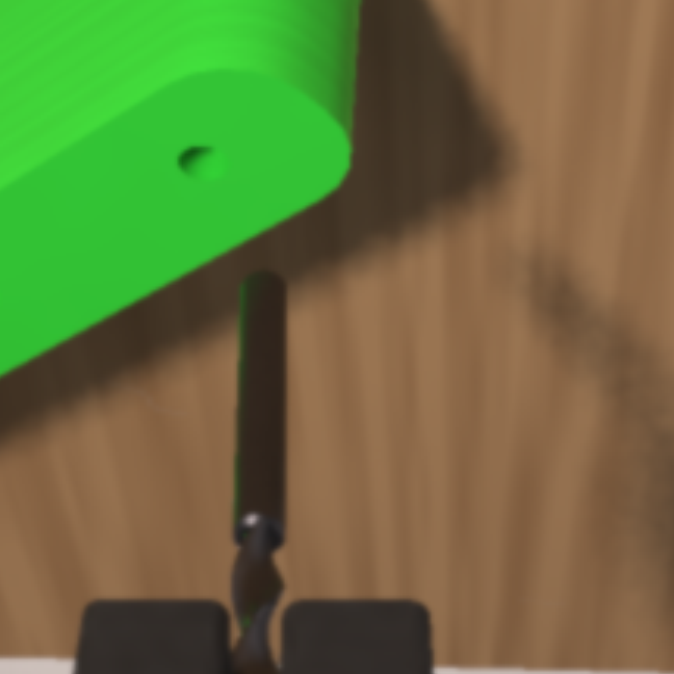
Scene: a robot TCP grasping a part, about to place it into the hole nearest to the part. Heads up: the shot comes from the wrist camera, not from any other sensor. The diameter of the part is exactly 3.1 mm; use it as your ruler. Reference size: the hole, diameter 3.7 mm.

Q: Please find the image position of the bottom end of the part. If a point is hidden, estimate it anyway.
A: (264, 287)

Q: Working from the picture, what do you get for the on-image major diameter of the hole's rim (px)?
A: 51 px

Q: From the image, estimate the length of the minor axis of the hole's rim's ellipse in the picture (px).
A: 34 px

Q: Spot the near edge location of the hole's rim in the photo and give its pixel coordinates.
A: (204, 146)

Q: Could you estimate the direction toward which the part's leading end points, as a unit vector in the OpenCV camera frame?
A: [0.01, -0.67, 0.75]

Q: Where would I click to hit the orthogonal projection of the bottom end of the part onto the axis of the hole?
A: (185, 332)

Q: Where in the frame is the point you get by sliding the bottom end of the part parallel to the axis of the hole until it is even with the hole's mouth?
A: (278, 114)

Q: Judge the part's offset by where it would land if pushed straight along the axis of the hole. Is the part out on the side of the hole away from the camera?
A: No

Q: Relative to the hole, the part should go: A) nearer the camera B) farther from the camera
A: B

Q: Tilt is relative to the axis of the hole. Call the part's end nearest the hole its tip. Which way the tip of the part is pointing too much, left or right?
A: It points too much to the left.

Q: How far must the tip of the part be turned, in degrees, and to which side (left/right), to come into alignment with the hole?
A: 2 degrees, right

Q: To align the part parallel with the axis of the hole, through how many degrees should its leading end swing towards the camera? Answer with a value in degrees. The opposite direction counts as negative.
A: 18
